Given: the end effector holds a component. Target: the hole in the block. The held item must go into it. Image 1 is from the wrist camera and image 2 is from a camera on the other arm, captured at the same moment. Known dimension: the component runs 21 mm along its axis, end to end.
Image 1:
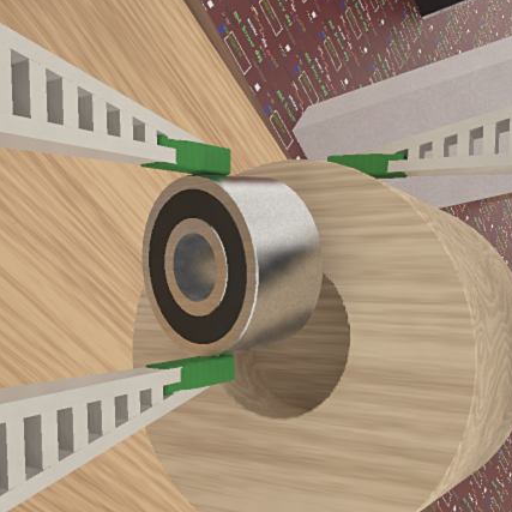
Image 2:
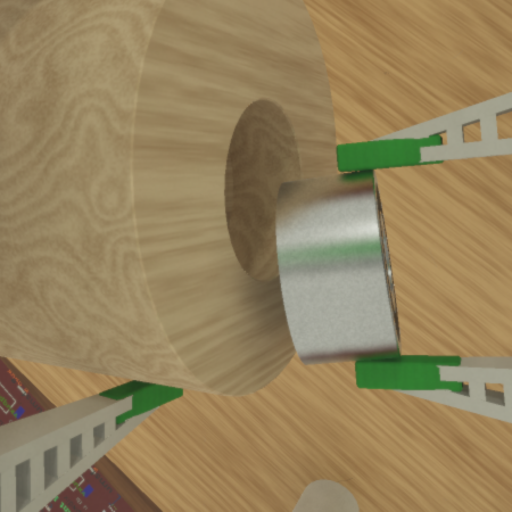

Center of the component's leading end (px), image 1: (259, 261)
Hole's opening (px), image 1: (274, 336)
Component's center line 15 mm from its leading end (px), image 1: (214, 265)
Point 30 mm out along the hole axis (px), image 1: (205, 339)
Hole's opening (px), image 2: (268, 189)
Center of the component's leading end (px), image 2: (297, 271)
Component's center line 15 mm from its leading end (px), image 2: (360, 264)
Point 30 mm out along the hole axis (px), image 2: (393, 190)
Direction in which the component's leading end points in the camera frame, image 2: [-0.96, 0.15, 0.24]
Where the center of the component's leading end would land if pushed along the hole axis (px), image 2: (271, 269)
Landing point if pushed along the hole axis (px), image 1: (273, 263)

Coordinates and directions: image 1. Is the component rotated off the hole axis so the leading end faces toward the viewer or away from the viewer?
Toward

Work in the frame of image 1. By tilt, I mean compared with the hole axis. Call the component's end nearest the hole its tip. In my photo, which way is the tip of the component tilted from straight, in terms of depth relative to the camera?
Toward the camera

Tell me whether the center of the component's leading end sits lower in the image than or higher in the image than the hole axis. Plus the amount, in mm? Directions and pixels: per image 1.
Higher, 19.4 mm

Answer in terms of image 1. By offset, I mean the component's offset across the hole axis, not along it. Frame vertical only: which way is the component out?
Toward the top

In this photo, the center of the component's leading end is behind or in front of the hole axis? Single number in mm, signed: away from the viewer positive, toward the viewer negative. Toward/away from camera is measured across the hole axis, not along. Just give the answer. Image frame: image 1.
1.8
